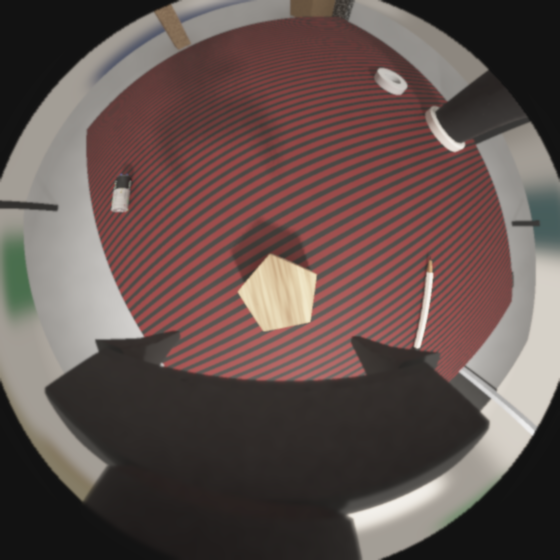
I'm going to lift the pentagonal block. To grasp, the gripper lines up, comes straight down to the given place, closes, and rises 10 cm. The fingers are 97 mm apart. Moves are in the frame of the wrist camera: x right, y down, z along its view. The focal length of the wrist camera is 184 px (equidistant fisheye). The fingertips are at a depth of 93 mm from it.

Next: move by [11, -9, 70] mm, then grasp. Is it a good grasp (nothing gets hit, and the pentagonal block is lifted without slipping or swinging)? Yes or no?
No
